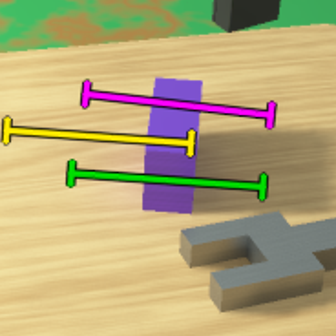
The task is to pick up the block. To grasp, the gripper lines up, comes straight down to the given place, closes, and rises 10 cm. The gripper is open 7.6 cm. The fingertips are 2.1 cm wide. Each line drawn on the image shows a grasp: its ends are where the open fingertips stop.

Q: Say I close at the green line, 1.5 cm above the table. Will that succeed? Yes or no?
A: Yes
